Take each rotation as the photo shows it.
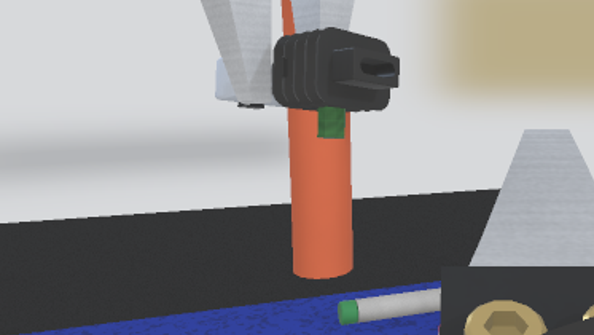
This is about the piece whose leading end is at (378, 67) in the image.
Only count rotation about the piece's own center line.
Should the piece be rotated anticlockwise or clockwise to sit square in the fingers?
Anticlockwise

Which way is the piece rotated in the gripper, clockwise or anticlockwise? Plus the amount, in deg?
Clockwise, 8°
